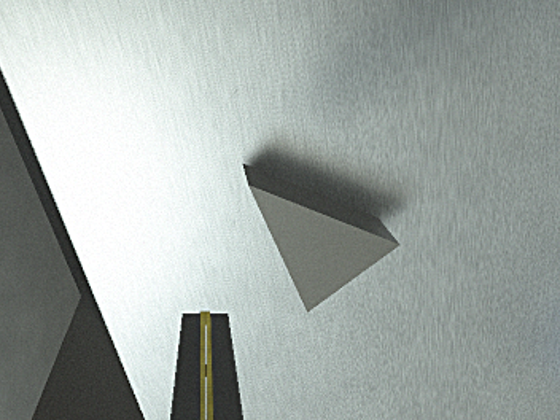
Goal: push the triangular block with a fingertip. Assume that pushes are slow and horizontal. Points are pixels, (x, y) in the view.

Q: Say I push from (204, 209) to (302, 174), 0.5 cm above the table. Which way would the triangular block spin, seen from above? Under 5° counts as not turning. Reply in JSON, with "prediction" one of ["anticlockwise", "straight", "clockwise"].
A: {"prediction": "clockwise"}
